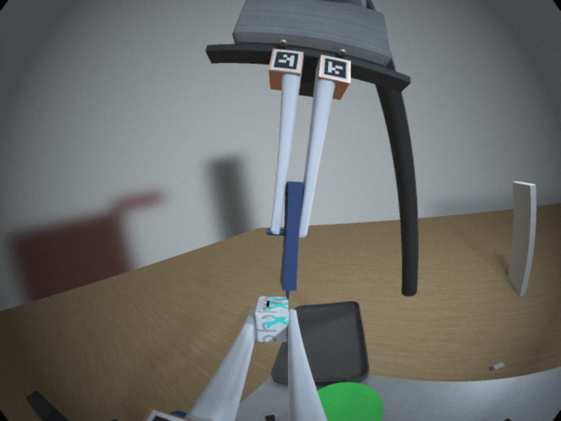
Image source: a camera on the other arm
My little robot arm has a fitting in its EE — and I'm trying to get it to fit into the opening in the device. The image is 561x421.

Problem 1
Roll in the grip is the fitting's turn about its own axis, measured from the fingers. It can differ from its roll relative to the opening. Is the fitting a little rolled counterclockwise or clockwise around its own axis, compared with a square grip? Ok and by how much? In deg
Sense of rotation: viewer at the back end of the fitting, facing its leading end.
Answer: Unclear from this view: probably between 20° clockwise and 16° counterclockwise. I'd look again from closer, or from another side.

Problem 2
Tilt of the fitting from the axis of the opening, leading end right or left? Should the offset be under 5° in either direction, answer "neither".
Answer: neither

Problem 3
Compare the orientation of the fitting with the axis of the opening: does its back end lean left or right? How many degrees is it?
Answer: Right, 3°

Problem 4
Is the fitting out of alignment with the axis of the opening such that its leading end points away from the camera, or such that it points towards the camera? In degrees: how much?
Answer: Away, 1°

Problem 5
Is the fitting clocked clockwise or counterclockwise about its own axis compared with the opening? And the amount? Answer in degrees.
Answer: Hard to tell from this view: probably between 0° and 36° counterclockwise. A closer look or another angle would help.

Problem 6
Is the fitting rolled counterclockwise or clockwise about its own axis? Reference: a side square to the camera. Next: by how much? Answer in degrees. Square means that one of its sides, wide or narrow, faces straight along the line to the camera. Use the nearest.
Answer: Unclear from this view: probably between 21° clockwise and 15° counterclockwise. A closer look or another angle would help.

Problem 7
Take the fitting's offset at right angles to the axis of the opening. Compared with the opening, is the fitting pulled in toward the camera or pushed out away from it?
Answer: Pushed out

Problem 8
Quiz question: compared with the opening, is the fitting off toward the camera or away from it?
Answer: Away from it

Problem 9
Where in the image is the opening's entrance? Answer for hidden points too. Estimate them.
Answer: (267, 303)

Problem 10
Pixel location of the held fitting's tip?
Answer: (287, 296)

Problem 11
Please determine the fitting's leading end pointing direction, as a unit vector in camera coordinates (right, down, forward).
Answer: [-0.05, 1.00, 0.08]

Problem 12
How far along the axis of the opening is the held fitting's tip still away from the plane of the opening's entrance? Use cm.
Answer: 0.21 cm

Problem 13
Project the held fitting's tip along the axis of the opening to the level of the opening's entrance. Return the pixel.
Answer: (287, 299)

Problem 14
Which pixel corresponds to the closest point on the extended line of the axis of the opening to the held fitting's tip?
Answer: (267, 300)

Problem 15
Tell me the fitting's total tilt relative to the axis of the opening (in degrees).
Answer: 3°
